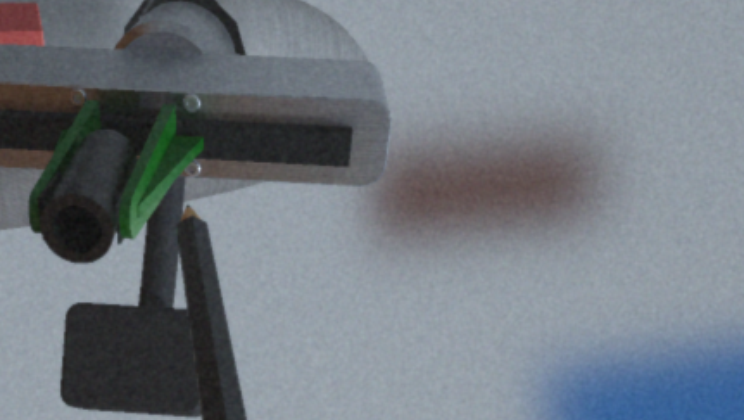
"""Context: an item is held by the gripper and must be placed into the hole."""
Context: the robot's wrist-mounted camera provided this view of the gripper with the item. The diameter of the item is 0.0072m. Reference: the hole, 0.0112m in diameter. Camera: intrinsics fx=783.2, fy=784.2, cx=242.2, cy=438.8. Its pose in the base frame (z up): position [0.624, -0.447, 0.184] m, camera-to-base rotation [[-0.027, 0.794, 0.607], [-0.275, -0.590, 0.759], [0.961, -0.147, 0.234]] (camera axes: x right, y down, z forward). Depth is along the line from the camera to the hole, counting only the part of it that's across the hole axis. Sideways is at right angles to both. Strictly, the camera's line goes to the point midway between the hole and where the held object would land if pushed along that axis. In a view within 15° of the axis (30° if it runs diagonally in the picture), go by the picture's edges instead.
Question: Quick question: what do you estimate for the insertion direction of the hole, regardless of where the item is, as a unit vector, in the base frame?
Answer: [0.00, 0.96, 0.28]
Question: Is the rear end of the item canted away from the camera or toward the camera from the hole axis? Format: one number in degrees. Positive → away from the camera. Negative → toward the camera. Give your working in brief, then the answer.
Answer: Leading end at [188, 206]
50 mm back along its center line: [209, 331]
If it were straight, that would be at [169, 317]
The difference has a component of 2.1 px away from the camera
At about 5.24 px/mm, that's 2.1 / 5.24 = 0.4 mm
Its rear end leans asin(0.4 / 50) = 0° that way
So: 0
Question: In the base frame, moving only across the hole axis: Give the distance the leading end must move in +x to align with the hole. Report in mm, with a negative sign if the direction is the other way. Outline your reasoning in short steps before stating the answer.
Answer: Move right ≈ -21.4 mm, along [0.34, -0.27, 0.90]
Move away from the camera ≈ 15.4 mm, along [0.94, 0.09, -0.32]
x: -21.4 × 0.34 + 15.4 × 0.94 = 7.2 mm
So: 7.2
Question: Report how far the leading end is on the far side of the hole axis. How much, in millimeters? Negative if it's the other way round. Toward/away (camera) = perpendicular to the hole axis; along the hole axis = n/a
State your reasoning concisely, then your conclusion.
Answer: Leading end at [188, 206], hole at [77, 229]
Gap along the axis ≈ 2.7 mm
Pushed straight in, it lands at [188, 201]
Its miss has a component of 65.1 px toward the camera
Scale that way ≈ 4.23 px/mm
Offset = 65.1 / 4.23 = 15.4 mm
So: -15.4
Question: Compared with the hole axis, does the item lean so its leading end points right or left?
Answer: left
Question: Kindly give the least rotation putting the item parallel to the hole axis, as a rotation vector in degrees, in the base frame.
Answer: [8, 1, -3]
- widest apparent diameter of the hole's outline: 52 px
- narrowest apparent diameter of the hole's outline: 45 px
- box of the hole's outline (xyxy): [52, 205, 101, 252]
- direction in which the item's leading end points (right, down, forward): [-0.12, -0.65, 0.75]
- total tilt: 8°
